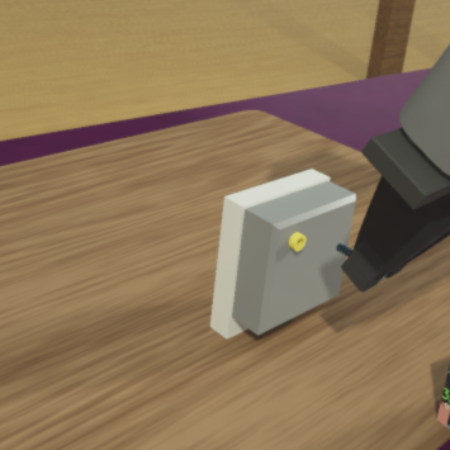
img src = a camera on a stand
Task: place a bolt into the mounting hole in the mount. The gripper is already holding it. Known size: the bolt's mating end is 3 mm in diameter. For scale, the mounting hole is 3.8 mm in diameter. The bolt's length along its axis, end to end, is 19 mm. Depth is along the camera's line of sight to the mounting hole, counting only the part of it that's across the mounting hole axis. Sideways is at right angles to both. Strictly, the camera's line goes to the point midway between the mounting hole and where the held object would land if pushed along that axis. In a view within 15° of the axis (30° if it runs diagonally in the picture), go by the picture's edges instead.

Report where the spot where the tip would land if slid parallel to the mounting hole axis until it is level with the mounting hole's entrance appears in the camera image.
[295, 223]
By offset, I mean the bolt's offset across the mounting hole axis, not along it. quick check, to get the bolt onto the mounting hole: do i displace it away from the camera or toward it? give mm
away from the camera, 9.0 mm
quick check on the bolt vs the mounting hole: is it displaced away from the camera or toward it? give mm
toward the camera, 9.0 mm
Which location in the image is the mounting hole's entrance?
[300, 243]
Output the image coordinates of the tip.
[338, 246]
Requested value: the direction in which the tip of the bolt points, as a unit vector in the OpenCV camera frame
[-0.68, -0.31, 0.66]
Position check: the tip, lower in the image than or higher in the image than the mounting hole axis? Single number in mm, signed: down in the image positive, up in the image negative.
-5.4
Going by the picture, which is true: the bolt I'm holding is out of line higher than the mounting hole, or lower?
higher
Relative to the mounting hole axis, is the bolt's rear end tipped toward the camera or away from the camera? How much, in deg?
Unclear from this view: somewhere between 32.0° toward and 8.0° away. A closer look or another angle would help.
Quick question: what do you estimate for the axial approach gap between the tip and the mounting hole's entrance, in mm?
19.8 mm
